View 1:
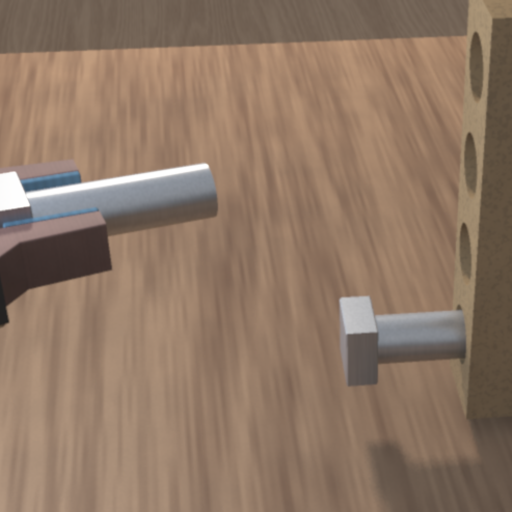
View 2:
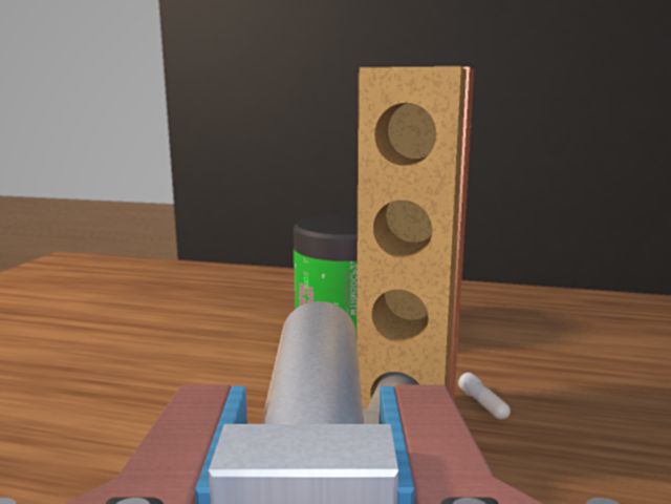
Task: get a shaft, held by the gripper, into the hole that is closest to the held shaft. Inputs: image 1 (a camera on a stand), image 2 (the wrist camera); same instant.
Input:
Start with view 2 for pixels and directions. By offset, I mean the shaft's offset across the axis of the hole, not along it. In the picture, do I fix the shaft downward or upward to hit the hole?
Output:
Fix it upward in the picture.
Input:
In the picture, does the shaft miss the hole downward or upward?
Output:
It misses downward in the picture.
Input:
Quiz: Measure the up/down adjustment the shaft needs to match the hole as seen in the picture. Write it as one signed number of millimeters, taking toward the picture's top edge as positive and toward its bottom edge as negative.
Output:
+7 mm
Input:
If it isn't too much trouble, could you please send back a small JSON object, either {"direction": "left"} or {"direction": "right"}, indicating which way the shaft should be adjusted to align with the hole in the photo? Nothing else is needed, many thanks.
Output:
{"direction": "right"}
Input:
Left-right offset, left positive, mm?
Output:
5 mm
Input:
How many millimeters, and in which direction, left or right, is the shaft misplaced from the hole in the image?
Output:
5 mm, left
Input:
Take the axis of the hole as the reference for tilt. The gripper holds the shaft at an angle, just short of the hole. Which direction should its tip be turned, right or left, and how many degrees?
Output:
Right, 16 degrees
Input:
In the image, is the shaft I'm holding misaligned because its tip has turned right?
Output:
No
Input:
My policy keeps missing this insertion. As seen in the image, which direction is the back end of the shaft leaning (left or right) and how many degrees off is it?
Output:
Right, 16 degrees
